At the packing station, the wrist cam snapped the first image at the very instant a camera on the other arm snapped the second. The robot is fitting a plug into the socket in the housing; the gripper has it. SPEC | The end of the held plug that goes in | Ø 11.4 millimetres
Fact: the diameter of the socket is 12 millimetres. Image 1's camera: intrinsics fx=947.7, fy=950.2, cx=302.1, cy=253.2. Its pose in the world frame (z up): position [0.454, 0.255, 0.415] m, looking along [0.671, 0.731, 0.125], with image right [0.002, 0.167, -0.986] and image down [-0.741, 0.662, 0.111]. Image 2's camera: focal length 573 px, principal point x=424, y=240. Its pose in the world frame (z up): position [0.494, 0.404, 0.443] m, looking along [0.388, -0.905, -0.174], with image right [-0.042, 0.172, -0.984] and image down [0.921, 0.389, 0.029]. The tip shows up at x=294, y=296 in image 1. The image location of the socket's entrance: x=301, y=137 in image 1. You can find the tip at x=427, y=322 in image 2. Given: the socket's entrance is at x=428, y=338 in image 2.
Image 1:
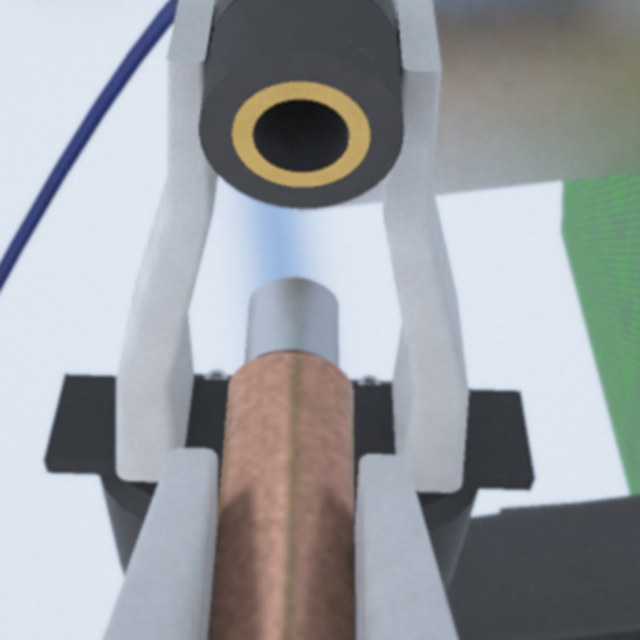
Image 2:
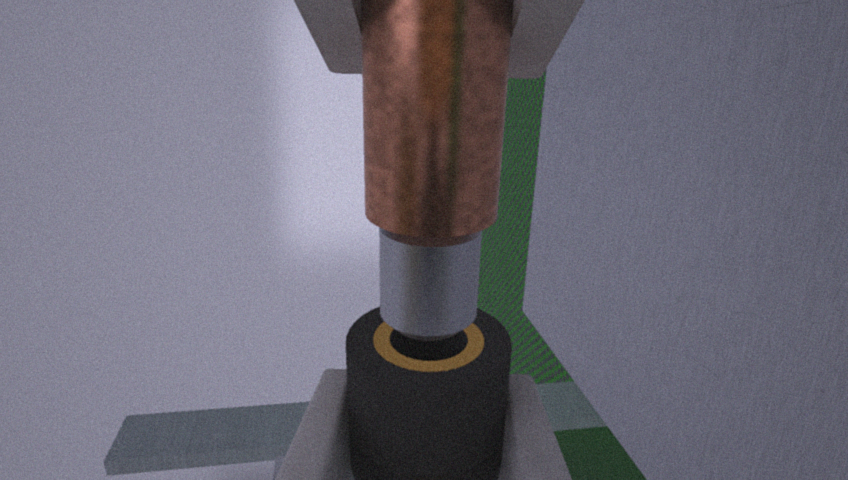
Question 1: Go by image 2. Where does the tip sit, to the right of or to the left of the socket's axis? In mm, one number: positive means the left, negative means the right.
0.2
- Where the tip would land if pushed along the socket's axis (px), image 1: x=297, y=225
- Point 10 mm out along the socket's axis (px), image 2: x=430, y=279
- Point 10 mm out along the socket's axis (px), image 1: x=298, y=194
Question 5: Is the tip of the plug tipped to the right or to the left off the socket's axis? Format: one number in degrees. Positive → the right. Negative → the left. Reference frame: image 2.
0
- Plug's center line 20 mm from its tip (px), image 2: x=432, y=158
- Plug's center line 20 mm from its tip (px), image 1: x=289, y=434
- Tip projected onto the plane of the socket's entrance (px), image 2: x=425, y=406
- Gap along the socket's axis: 12.4 mm
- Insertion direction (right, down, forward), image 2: [-0.02, 0.92, 0.39]
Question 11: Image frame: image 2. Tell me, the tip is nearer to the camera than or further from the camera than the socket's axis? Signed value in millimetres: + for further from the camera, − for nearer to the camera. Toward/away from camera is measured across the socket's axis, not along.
-15.7
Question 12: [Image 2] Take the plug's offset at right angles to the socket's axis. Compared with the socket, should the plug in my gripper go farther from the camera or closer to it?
It should go farther from the camera.
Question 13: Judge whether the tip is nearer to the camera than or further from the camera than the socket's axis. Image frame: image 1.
Further
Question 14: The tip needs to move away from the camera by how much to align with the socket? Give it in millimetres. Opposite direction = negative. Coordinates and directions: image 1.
-15.7
